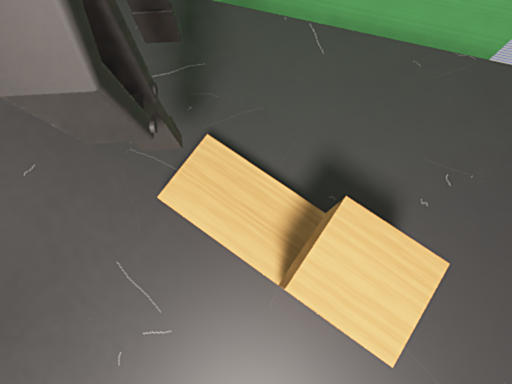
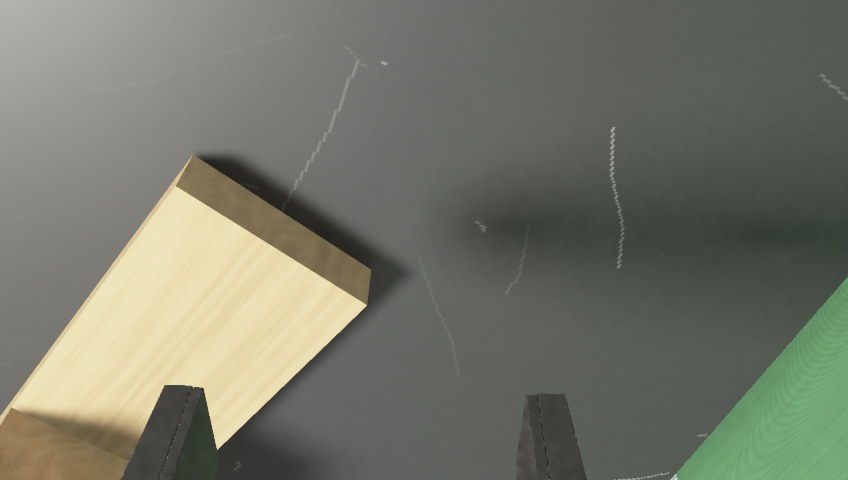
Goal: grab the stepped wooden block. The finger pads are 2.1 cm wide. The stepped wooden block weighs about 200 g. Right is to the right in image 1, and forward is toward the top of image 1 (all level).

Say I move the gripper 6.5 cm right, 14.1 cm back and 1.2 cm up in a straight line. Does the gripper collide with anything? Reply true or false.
false
